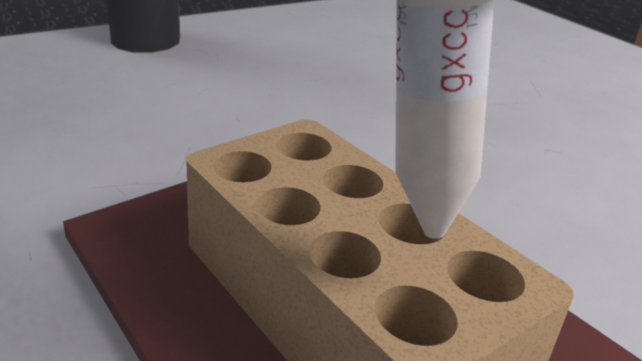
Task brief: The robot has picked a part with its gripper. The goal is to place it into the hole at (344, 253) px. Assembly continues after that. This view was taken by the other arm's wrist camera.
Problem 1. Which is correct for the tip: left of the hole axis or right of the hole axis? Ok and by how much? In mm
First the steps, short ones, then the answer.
Tip at (434, 233), hole at (344, 253)
Gap along the axis ≈ 22.9 mm
Pushed straight in, it lands at (423, 284)
Its miss has a component of 82.4 px right
Scale that way ≈ 2.87 px/mm
Offset = 82.4 / 2.87 = 28.7 mm
Answer: right, 28.7 mm

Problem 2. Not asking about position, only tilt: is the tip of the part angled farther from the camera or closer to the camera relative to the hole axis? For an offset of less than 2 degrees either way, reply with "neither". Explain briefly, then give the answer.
Tip at (434, 233)
50 mm back along its center line: (440, 90)
If it were straight, that would be at (464, 96)
The difference has a component of 3.5 px farther from the camera
At about 1.38 px/mm, that's 3.5 / 1.38 = 2.5 mm
Its top leans asin(2.5 / 50) = 3° that way, so its tip points closer to the camera
Answer: closer

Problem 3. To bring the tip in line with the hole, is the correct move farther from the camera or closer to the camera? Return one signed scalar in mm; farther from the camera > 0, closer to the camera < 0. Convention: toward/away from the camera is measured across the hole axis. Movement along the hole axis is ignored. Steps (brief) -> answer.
Tip at (434, 233), hole at (344, 253)
Gap along the axis ≈ 22.9 mm
Pushed straight in, it lands at (423, 284)
Its miss has a component of 14.0 px closer to the camera
Scale that way ≈ 1.82 px/mm
Offset = 14.0 / 1.82 = 7.7 mm
Answer: +7.7

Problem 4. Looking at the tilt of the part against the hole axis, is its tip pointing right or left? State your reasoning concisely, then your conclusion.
Tip at (434, 233)
50 mm back along its center line: (440, 90)
If it were straight, that would be at (464, 96)
The difference has a component of 24.3 px left
At about 3.58 px/mm, that's 24.3 / 3.58 = 6.8 mm
Its top leans asin(6.8 / 50) = 8° that way, so its tip points right
Answer: right
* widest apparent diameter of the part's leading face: 20 px
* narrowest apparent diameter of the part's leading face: 11 px
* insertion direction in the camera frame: [-0.02, 0.87, 0.49]
